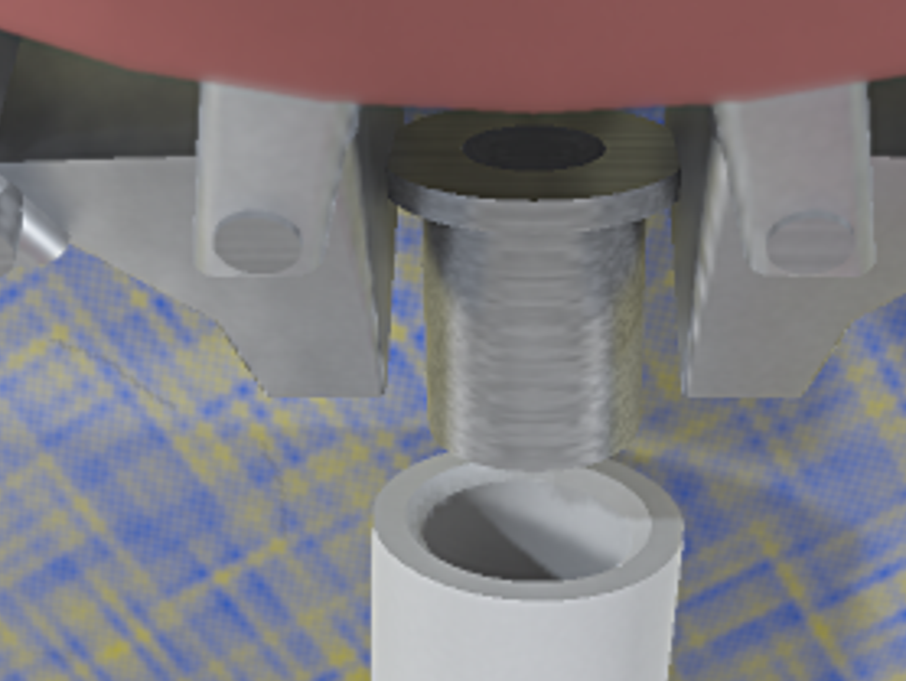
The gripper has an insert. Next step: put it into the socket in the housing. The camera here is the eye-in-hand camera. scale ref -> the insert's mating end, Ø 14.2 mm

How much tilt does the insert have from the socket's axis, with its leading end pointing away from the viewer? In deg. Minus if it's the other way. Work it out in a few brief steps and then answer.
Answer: If it were straight, the insert would be seen about 63° from end-on
It's seen about 62° from end-on
Its rear end leans 63 - 62 = 1° toward the viewer, so its leading end points away from the viewer
So: 1
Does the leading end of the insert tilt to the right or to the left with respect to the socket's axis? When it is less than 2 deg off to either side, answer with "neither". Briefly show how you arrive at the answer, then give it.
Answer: Leading end at [533, 419]
10 mm back along its center line: [533, 281]
If it were straight, that would be at [541, 280]
The difference has a component of 7.4 px to the left
At about 15.57 px/mm, that's 7.4 / 15.57 = 0.5 mm
Its rear end leans asin(0.5 / 10) = 3° that way, so its leading end points to the right
So: right
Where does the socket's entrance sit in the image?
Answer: [528, 516]
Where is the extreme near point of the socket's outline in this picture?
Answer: [525, 571]
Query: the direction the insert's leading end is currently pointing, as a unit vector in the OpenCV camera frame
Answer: [0.01, 0.86, 0.51]
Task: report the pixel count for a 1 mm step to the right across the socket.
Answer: 14.5
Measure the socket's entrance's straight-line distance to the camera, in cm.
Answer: 11.6 cm
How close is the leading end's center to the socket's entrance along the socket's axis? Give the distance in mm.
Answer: 7.5 mm
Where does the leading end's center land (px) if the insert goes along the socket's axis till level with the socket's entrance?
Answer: [528, 516]
